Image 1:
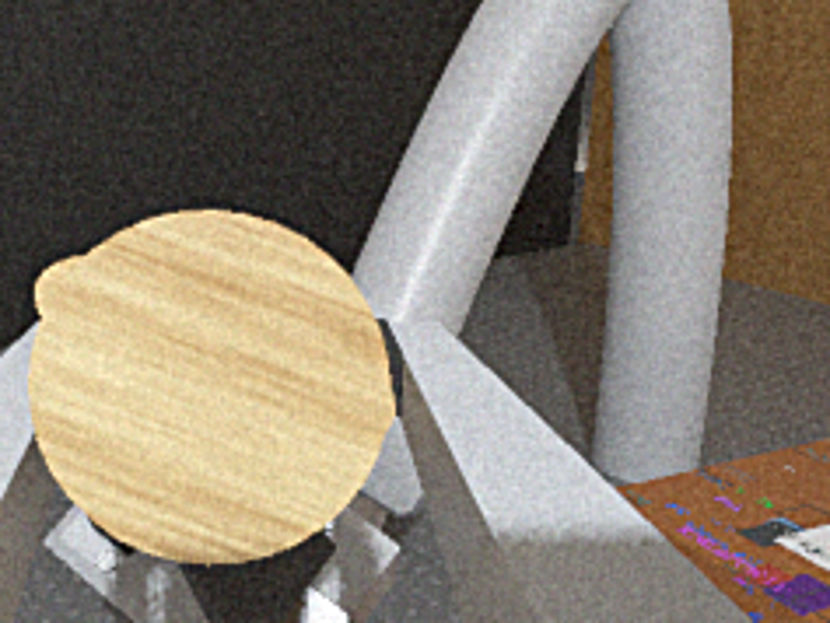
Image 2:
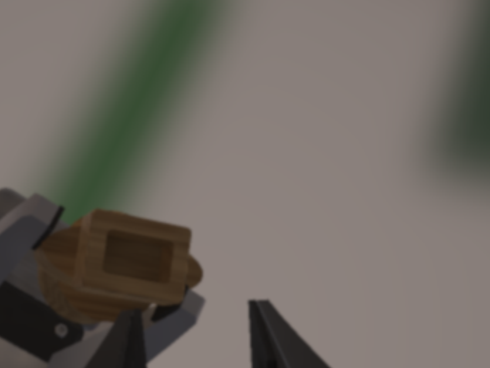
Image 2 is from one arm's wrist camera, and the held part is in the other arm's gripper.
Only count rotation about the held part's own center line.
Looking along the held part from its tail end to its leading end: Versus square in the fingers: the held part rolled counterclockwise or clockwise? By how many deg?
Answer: clockwise, 21.2 degrees
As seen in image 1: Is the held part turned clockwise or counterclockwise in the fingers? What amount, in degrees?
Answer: clockwise, 21.2 degrees
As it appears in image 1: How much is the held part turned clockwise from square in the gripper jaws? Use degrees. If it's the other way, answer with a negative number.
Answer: 21.2
